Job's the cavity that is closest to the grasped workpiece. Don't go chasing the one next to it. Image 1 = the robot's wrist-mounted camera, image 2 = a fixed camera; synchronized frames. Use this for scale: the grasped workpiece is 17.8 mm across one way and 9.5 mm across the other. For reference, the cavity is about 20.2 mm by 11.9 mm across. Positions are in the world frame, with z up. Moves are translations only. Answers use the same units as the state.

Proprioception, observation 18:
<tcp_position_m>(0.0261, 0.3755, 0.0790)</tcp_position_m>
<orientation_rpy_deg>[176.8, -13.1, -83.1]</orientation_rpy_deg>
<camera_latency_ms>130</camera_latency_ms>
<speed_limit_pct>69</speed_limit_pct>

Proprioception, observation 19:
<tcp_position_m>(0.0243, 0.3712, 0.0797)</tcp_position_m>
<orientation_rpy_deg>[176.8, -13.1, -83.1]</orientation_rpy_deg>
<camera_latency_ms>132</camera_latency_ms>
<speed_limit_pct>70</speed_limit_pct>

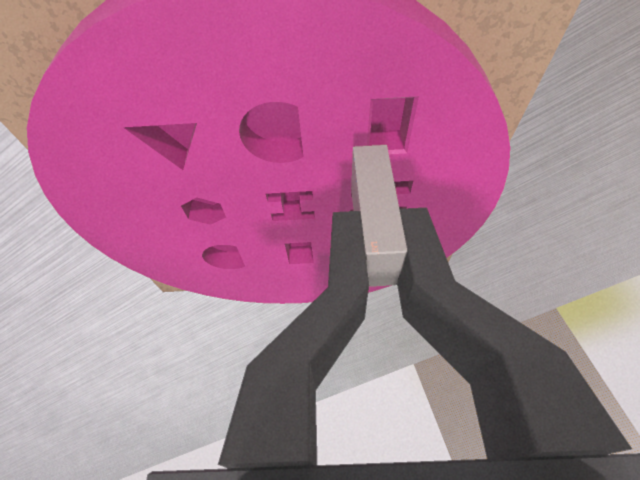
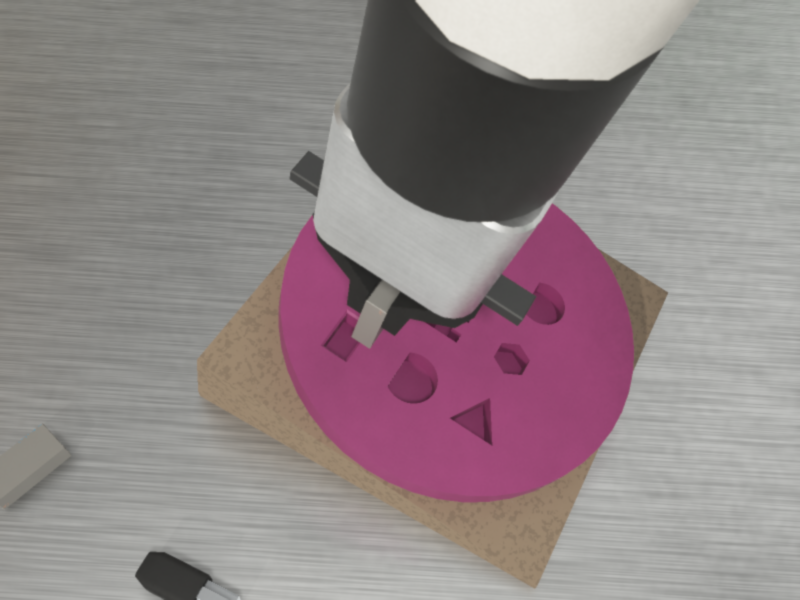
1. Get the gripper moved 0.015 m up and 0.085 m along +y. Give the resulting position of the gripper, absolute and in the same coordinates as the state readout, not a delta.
(0.0243, 0.4562, 0.0947)
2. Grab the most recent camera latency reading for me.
132 ms
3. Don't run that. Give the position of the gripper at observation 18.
(0.0261, 0.3755, 0.0790)
